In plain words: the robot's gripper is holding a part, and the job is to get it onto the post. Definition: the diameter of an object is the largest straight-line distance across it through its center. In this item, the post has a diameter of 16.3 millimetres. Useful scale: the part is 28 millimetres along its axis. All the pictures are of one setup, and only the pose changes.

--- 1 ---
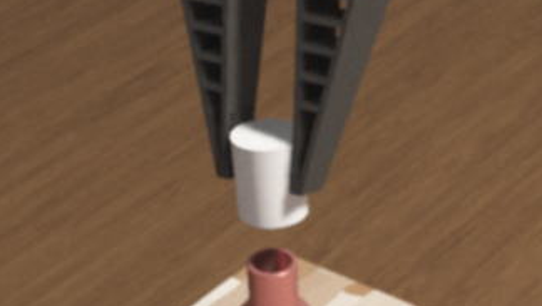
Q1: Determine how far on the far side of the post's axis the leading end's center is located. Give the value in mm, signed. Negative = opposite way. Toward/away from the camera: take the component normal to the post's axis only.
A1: 4.8
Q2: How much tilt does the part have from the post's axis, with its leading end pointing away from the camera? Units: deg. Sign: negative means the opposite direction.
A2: -4.7
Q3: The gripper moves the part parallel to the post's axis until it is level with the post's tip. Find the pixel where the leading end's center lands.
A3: (275, 252)
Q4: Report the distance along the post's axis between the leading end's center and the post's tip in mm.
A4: 15.7 mm

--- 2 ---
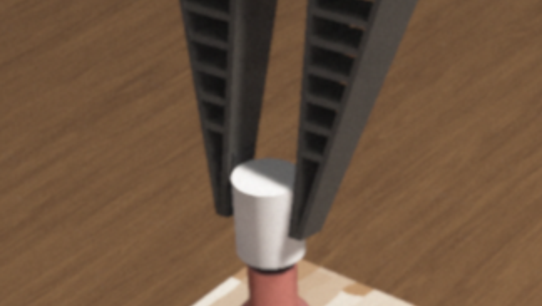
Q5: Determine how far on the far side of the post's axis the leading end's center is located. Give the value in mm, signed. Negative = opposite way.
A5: 0.0
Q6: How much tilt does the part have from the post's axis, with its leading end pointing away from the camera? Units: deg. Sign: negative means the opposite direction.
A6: 0.0
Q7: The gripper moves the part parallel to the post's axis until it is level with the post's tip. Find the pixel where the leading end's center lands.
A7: (271, 261)
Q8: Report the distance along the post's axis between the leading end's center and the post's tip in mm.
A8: 4.5 mm

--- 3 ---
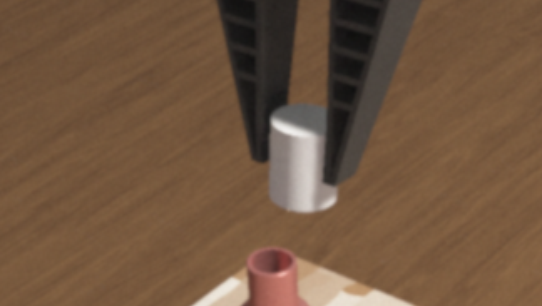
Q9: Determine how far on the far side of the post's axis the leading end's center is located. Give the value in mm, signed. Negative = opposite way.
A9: 16.2
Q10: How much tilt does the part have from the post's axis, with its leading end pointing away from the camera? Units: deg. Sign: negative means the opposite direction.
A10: -2.4
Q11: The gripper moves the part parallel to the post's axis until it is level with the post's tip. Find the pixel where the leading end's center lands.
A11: (304, 231)
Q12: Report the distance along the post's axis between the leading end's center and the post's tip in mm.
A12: 14.3 mm

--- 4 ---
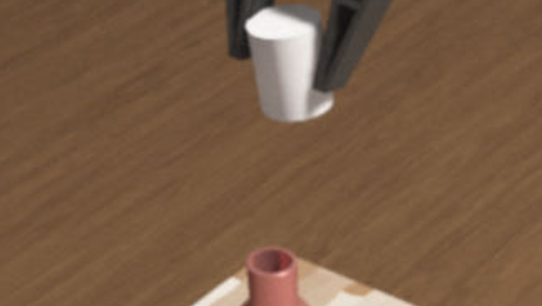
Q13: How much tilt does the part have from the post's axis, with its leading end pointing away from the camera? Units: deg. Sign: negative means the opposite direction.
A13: -1.7
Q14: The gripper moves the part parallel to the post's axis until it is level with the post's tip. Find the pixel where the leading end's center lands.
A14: (303, 260)
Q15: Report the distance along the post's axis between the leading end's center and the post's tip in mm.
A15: 58.0 mm

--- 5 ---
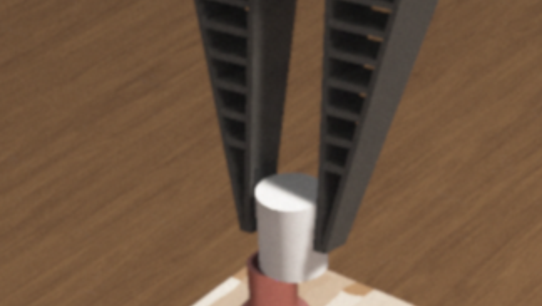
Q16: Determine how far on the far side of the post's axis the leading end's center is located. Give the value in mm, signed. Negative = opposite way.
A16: -2.1
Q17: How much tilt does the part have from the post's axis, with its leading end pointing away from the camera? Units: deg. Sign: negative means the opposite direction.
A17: 0.0
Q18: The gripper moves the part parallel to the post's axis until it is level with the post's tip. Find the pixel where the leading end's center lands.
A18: (294, 263)
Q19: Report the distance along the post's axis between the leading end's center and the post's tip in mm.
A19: 0.1 mm

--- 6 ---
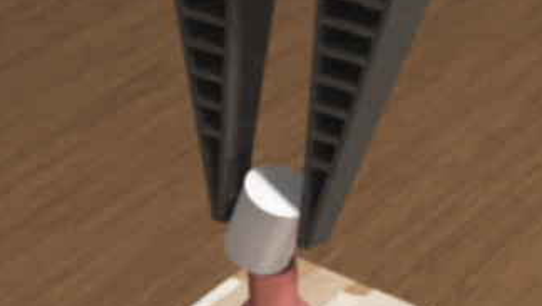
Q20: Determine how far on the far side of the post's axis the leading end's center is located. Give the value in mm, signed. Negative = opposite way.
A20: 1.2
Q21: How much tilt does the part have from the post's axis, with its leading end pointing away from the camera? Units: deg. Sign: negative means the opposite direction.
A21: 12.2
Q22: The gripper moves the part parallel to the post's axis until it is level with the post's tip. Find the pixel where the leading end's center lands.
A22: (257, 259)
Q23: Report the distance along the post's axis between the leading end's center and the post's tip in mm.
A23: 4.0 mm

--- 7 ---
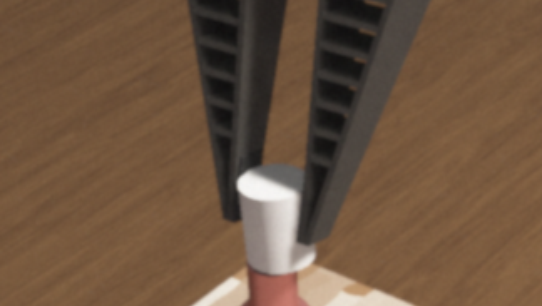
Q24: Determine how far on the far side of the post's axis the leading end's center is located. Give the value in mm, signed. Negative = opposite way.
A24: -2.0
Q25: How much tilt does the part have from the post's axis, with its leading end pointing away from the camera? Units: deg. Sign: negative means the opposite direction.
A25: -1.7
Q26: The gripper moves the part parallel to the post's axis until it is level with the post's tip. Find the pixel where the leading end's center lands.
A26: (281, 264)
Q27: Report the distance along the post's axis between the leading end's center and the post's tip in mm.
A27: 3.4 mm

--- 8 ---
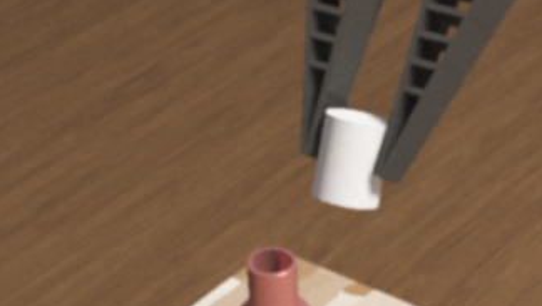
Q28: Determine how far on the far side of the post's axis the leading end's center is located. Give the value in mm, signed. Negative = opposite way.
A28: 15.5
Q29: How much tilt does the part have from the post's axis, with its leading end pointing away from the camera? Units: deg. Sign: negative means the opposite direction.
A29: -20.9
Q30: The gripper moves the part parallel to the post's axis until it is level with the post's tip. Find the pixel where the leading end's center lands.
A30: (345, 232)
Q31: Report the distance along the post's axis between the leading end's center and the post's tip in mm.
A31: 12.6 mm
